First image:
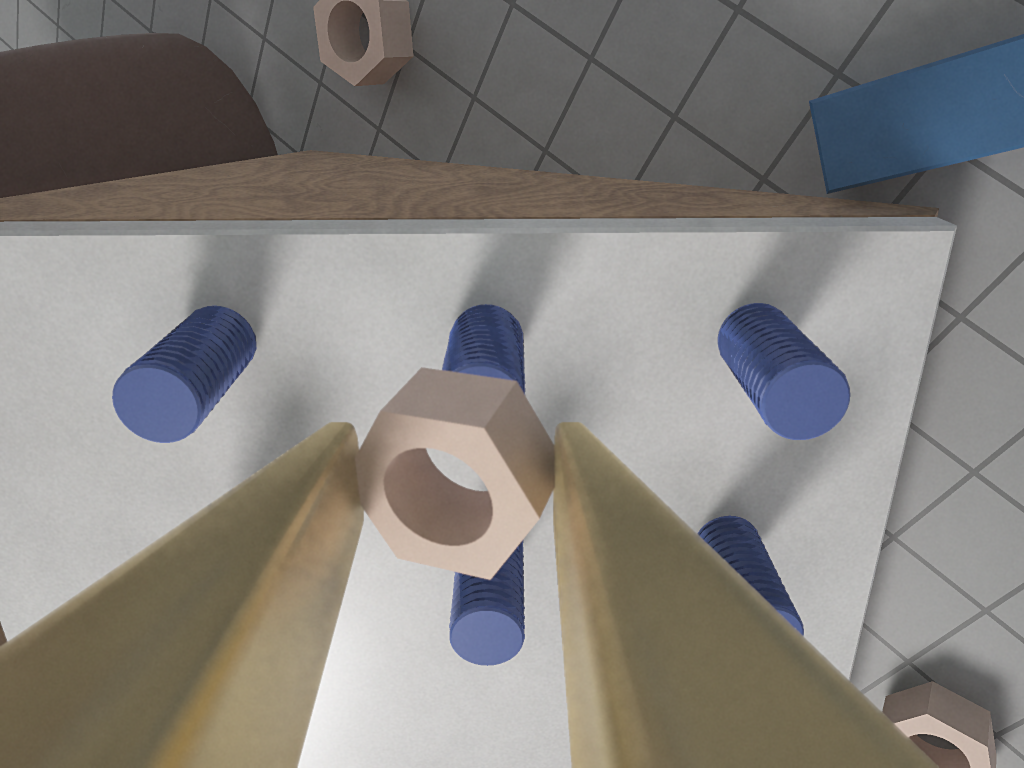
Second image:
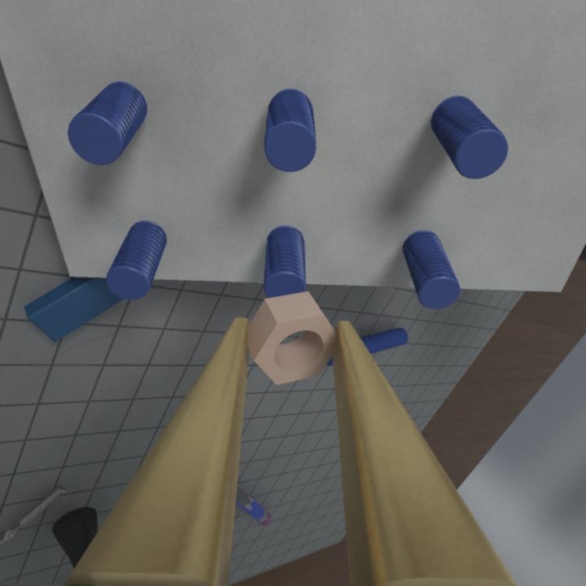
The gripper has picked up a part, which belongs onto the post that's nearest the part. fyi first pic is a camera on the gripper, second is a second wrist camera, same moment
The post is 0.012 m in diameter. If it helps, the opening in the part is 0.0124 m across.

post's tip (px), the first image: (480, 404)
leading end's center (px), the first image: (472, 446)
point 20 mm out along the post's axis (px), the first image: (474, 485)
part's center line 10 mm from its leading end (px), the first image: (438, 497)
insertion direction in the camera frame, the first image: [0.00, -0.41, 0.91]
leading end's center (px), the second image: (285, 325)
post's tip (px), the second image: (284, 289)
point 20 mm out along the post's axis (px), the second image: (283, 340)
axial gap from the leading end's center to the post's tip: 13.4 mm
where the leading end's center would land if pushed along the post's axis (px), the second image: (286, 292)
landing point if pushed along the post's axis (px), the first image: (477, 397)

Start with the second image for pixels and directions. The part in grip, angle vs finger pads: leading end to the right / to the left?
left

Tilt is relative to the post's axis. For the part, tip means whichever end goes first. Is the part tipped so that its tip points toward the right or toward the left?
Its tip points toward the left.

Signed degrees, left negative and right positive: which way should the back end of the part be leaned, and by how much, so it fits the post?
-19°

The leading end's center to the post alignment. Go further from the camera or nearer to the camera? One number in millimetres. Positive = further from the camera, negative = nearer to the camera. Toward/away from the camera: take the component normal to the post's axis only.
-1.1

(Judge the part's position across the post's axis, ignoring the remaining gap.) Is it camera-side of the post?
No.

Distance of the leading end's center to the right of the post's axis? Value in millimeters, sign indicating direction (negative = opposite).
0.4

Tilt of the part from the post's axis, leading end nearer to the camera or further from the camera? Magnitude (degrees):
further, 4°

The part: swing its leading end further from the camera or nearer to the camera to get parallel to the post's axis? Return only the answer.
nearer

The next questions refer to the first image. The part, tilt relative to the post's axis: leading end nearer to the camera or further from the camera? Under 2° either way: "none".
nearer

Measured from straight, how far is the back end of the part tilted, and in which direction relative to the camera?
7°, away from the camera
